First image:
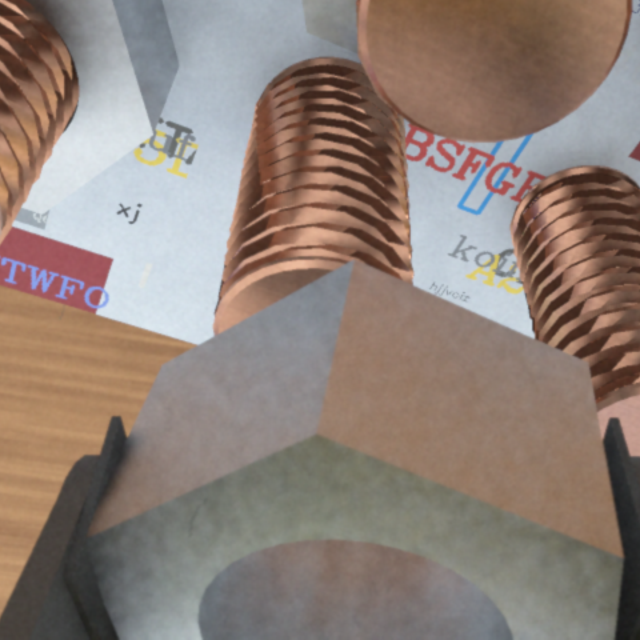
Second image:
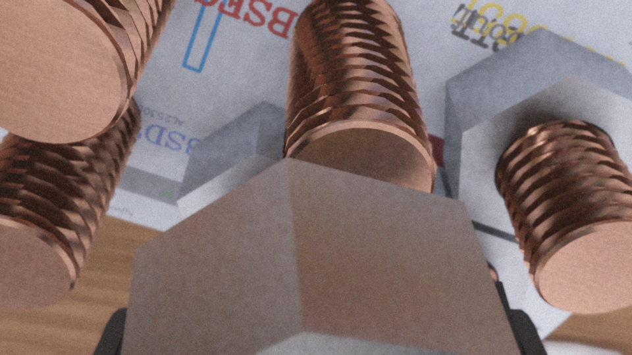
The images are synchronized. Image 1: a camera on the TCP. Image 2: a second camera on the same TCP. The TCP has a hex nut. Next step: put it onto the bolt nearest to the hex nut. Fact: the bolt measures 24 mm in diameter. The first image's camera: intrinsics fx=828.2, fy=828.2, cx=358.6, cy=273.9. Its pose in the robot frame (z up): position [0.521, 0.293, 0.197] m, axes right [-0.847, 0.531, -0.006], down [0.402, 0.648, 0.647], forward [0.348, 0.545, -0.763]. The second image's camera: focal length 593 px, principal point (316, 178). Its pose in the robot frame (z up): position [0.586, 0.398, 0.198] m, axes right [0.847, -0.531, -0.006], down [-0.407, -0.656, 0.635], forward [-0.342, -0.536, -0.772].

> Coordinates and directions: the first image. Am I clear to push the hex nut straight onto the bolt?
Not yet. Swing the hex nut's back end 6° right and 6° farther from the camera, pivoting on its leading end. Move the hex nut 6.9 mm left and 1.7 mm farther from the camera. Then slide it straight on.
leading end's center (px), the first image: (378, 449)
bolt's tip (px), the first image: (314, 341)
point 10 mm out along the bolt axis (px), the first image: (310, 409)
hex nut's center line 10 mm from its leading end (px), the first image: (367, 533)
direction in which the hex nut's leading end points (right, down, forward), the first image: [0.11, -0.55, 0.82]
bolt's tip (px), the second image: (358, 187)
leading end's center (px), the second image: (310, 277)
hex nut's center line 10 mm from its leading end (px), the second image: (317, 347)
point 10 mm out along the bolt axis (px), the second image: (361, 235)
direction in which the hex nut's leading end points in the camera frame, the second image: [-0.10, -0.71, 0.69]
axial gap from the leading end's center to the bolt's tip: 16.3 mm
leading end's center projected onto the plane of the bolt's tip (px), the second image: (311, 195)
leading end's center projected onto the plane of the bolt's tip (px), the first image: (376, 332)
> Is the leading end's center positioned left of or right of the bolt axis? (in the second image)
left
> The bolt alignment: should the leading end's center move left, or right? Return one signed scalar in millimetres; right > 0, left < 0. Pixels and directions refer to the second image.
7.0
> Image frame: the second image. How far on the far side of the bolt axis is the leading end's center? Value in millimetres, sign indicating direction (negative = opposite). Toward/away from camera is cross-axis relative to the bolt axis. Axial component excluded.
1.2
